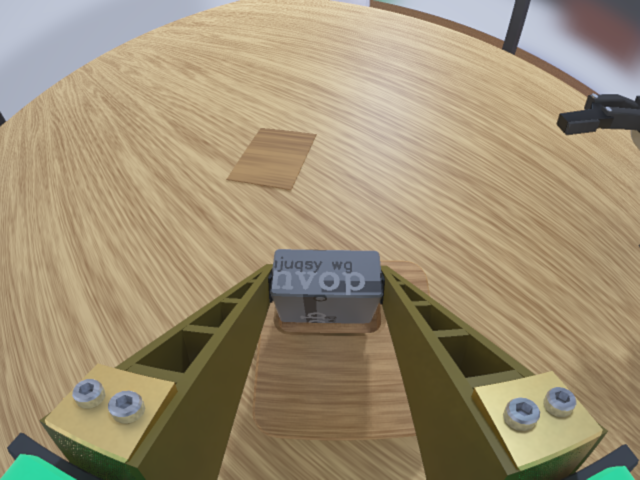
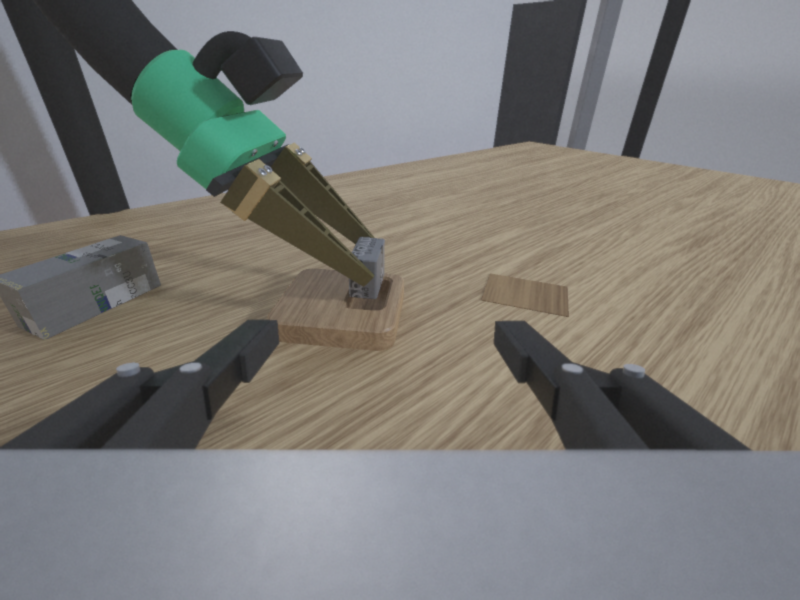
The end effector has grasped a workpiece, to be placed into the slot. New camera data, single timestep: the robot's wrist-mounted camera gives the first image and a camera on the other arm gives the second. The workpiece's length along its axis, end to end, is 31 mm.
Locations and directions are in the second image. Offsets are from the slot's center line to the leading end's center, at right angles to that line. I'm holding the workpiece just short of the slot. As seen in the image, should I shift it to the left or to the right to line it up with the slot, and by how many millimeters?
To the right, 0.9 mm
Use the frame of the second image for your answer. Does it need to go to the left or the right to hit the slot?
right
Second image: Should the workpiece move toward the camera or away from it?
toward
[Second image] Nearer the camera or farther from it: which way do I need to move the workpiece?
Nearer the camera.
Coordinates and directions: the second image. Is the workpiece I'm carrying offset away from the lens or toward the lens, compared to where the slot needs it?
It's offset away from the lens.
